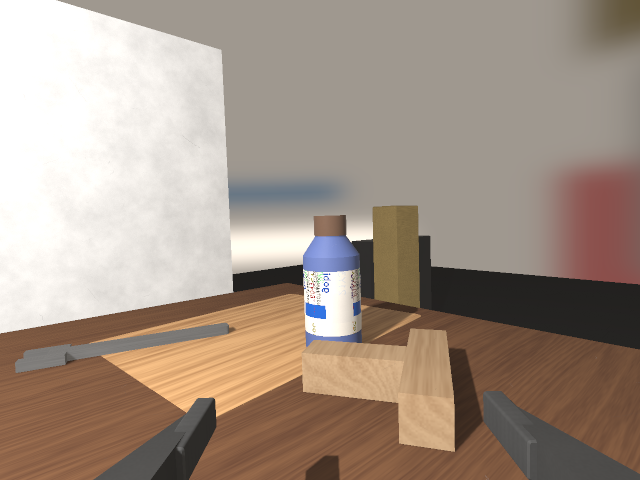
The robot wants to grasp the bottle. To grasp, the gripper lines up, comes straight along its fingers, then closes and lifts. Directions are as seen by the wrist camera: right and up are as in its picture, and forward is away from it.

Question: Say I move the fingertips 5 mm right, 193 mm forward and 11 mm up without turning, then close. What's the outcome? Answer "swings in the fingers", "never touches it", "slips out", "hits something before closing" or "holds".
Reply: holds

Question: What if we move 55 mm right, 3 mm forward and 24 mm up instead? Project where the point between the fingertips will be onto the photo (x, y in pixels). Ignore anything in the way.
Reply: [512, 335]

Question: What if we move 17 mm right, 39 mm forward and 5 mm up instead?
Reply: [380, 357]
